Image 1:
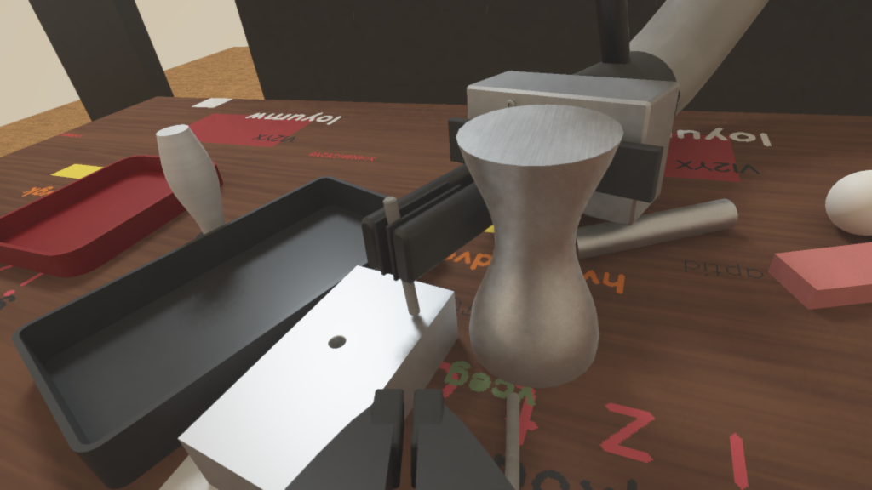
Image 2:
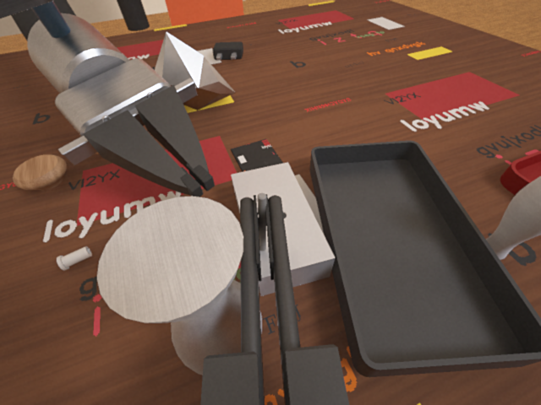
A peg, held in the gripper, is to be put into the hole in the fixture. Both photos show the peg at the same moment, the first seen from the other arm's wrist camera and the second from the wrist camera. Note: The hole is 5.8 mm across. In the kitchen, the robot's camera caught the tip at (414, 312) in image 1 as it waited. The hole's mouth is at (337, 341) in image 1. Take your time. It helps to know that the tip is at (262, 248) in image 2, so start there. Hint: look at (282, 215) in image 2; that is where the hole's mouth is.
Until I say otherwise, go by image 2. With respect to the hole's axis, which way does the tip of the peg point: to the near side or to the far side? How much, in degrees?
0.4° to the near side
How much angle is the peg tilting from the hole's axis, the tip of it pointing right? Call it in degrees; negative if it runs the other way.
-3.3
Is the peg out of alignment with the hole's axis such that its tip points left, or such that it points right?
left
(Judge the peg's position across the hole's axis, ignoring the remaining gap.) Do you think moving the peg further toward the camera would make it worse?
Yes
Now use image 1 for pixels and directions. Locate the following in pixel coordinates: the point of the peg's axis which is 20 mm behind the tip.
(404, 268)
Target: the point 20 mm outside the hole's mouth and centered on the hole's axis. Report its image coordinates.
(323, 298)
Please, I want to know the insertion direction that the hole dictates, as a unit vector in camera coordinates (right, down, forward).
[0.10, 0.82, 0.56]
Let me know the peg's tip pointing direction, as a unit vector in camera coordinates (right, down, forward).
[0.15, 0.84, 0.53]
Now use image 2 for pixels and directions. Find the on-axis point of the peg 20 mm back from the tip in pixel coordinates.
(262, 228)
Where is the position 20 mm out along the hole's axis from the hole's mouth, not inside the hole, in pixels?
(281, 194)
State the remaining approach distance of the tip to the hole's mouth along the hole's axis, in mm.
1.3 mm
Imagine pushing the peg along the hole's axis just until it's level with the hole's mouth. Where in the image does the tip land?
(262, 249)
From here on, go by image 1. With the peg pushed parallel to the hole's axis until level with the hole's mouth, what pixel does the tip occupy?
(415, 315)
